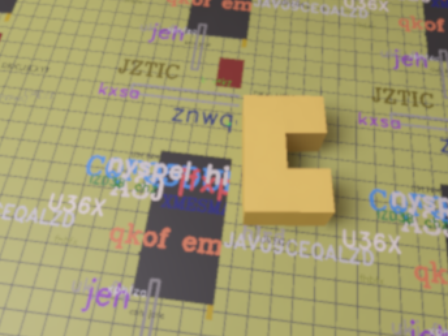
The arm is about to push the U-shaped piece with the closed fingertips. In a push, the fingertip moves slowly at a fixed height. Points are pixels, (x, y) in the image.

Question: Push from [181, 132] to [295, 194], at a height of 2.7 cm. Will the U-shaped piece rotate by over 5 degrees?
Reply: Yes.
